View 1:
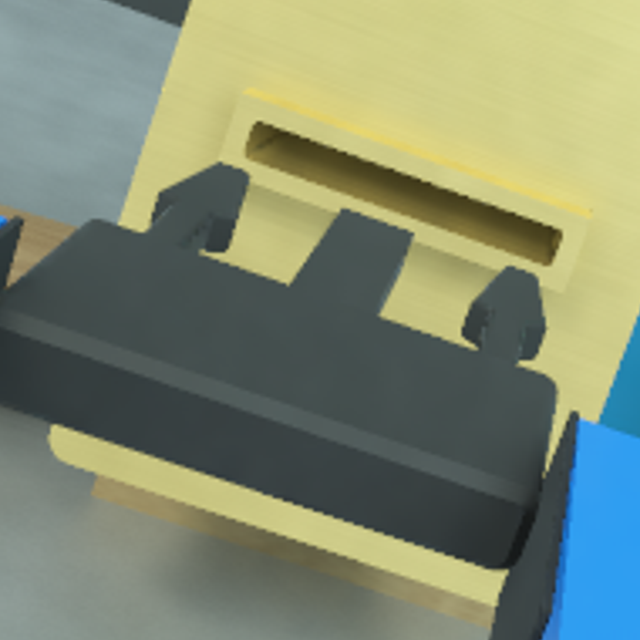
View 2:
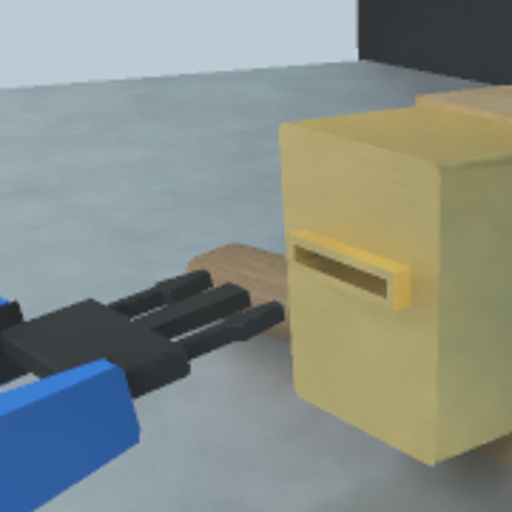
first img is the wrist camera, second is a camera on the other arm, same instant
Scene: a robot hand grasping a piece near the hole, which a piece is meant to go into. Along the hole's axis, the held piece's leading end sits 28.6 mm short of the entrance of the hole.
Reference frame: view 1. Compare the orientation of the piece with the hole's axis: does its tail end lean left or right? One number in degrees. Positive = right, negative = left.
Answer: -3
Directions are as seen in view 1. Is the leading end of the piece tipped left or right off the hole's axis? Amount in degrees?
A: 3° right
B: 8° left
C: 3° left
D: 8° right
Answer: A
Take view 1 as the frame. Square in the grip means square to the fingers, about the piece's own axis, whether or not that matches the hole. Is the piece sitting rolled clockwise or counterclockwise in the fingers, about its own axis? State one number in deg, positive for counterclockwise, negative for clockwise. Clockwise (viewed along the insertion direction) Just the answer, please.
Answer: 0
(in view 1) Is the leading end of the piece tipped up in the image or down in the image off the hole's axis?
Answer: up
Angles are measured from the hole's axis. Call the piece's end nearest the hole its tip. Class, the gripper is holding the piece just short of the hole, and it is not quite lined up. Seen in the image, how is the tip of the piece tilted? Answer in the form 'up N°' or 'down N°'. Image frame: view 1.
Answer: up 7°
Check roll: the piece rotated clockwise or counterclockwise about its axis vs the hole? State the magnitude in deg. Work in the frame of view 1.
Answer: 0°
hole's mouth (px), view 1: [404, 194]
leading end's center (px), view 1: [373, 237]
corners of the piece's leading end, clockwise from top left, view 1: [215, 159], [540, 275], [526, 313], [203, 198]
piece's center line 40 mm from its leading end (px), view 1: [280, 394]
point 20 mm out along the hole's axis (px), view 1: [382, 223]
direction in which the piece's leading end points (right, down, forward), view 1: [0.00, -0.29, 0.96]
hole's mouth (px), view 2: [338, 270]
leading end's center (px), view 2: [242, 293]
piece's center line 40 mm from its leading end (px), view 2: [85, 355]
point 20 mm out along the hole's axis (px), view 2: [272, 286]
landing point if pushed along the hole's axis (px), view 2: [339, 270]
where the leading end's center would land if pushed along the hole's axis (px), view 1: [406, 194]
